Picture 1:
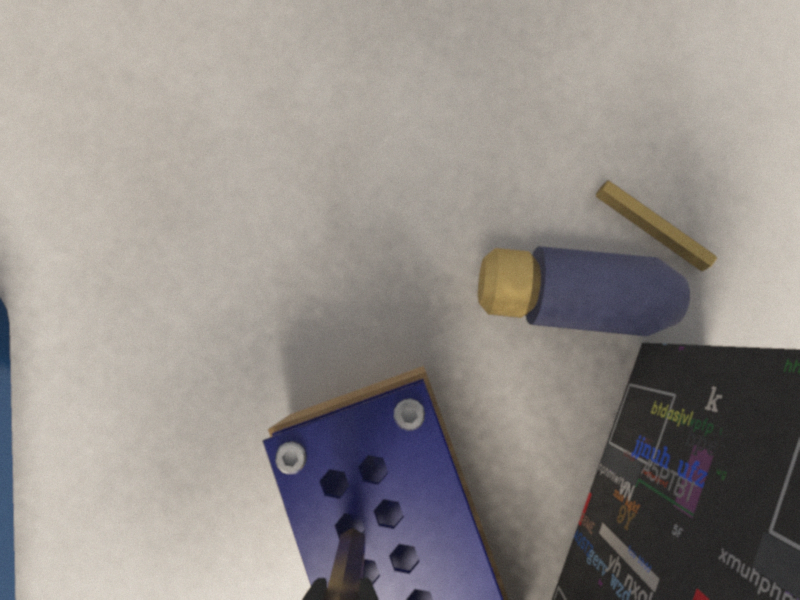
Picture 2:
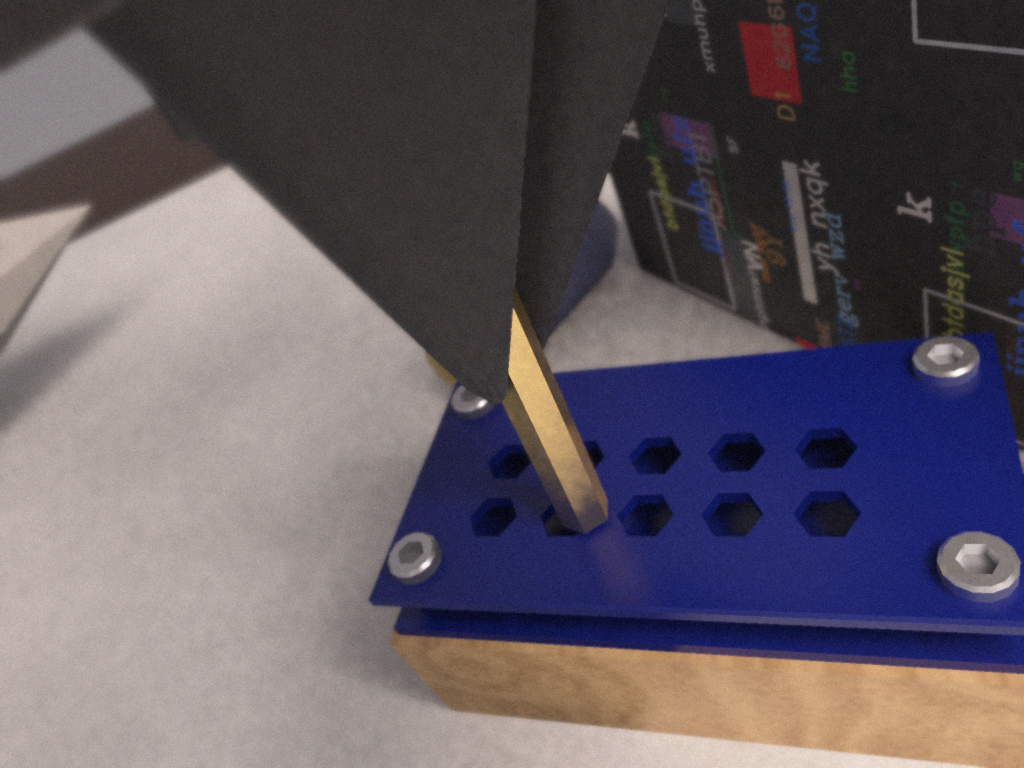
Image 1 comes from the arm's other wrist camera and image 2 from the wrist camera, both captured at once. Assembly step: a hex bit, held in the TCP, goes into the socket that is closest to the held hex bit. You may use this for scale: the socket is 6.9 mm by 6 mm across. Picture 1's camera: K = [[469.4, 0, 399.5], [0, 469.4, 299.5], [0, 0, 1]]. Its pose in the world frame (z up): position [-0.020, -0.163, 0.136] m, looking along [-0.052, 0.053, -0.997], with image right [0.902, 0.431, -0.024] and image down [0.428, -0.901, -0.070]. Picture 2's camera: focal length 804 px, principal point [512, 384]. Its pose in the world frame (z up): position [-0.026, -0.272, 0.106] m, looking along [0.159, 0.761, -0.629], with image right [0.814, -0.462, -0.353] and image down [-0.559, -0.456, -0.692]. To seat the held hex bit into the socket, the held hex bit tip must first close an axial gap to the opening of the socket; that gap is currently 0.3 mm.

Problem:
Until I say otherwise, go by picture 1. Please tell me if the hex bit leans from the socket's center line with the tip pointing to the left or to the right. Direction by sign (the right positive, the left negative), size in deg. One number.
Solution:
-2
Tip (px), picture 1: [353, 541]
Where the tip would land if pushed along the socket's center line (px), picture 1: [353, 541]
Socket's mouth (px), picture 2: [565, 515]
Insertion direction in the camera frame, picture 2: [0.35, 0.69, 0.63]
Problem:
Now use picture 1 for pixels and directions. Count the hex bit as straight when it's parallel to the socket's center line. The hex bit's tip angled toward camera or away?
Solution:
away
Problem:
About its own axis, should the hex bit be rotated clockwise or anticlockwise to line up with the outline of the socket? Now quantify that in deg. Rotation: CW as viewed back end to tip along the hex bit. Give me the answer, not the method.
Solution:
20° anticlockwise
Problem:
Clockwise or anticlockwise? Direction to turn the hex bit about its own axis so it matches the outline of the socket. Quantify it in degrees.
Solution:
20° anticlockwise
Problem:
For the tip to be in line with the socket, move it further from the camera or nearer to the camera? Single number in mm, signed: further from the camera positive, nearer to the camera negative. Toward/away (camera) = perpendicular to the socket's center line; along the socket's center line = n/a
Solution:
-2.4
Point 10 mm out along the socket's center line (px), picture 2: [538, 464]
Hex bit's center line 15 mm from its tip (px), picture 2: [546, 428]
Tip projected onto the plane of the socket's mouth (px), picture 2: [587, 516]
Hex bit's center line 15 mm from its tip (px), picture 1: [347, 574]
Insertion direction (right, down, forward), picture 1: [0.02, 0.07, 1.00]
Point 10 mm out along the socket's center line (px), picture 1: [342, 549]
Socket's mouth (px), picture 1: [349, 528]
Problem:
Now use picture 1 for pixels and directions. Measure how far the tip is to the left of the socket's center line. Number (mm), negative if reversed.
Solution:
-1.6
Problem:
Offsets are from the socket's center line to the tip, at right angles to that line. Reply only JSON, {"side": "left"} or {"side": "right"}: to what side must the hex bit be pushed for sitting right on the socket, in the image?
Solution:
{"side": "left"}
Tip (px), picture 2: [586, 515]
